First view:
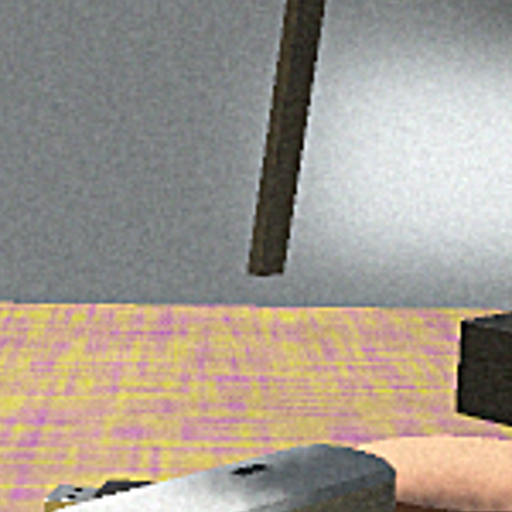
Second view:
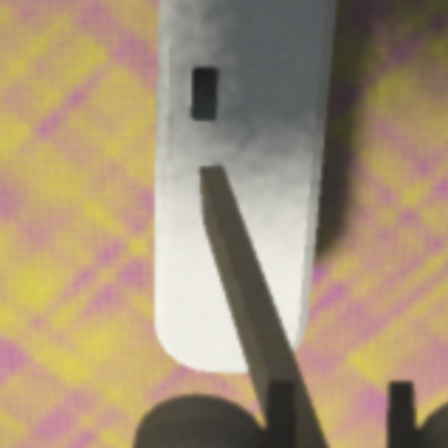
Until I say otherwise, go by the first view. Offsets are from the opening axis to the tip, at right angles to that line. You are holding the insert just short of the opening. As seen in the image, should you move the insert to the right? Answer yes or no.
No

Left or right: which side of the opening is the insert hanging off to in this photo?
right

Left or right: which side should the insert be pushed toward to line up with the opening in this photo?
left

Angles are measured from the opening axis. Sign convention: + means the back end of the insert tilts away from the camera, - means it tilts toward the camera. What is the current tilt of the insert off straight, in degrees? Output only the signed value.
-3

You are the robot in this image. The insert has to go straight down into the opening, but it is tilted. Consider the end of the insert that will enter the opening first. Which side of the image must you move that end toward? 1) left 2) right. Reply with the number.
2
